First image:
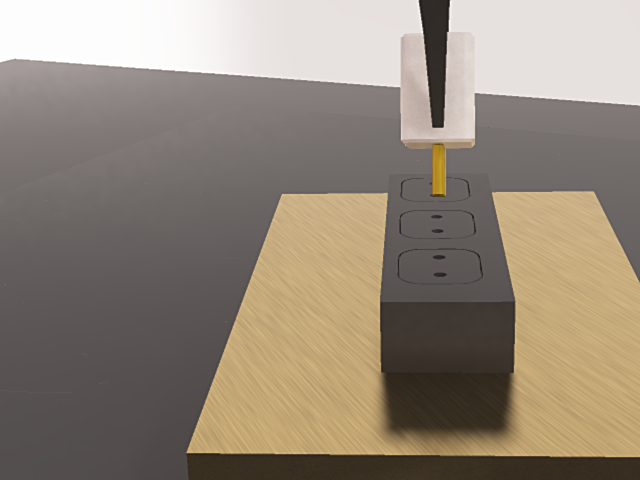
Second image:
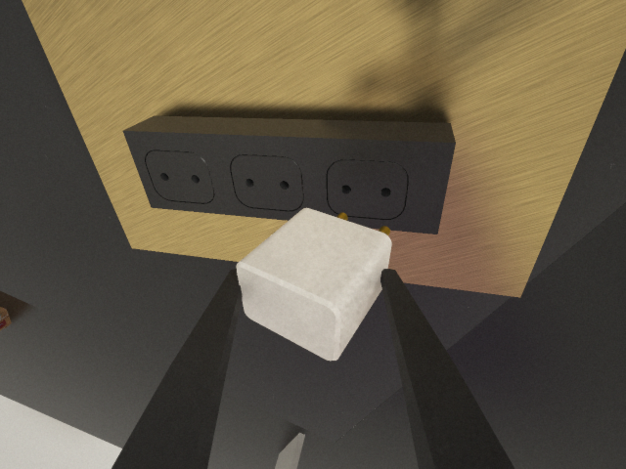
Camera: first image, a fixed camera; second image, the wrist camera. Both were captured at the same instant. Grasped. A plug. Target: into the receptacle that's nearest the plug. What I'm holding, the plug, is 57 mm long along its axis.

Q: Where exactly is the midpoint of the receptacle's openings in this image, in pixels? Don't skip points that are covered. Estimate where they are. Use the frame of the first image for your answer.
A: [439, 265]
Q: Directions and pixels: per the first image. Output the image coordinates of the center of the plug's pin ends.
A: [439, 196]
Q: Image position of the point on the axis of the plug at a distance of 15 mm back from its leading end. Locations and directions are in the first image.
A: [439, 155]
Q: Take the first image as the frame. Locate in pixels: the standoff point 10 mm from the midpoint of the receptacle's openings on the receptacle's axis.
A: [439, 240]
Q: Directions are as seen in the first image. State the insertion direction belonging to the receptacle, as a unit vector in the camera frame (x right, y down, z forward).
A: [0.03, 0.95, 0.32]
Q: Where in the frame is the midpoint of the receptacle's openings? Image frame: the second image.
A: [365, 190]
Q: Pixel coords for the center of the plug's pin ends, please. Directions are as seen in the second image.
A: [364, 222]
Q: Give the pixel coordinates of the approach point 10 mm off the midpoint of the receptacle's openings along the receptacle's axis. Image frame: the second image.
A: [363, 201]
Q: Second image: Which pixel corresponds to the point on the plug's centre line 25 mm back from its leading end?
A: [335, 256]
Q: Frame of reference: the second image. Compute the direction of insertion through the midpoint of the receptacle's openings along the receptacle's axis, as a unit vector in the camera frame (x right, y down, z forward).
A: [0.24, -0.57, 0.79]
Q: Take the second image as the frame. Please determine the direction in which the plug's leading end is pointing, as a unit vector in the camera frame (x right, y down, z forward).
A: [0.53, -0.51, 0.68]
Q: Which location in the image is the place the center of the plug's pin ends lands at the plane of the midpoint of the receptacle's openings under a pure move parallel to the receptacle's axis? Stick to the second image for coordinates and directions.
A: [371, 191]
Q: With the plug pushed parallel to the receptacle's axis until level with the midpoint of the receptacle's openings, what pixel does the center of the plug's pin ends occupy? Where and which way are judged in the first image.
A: [439, 268]
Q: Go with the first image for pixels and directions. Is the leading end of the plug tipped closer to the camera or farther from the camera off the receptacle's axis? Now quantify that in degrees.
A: 18° closer
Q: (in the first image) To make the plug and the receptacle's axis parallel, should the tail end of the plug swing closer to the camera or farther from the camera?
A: Closer
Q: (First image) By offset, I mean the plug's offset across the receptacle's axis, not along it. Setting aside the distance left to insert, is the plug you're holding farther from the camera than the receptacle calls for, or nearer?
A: Nearer
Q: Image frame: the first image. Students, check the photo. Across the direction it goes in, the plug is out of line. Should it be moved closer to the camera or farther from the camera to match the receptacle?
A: Farther
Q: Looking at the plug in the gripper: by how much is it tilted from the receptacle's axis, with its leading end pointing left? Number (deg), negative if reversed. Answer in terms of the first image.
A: 0
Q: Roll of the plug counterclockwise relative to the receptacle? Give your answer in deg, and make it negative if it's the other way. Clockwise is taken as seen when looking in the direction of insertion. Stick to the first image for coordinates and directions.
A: -3
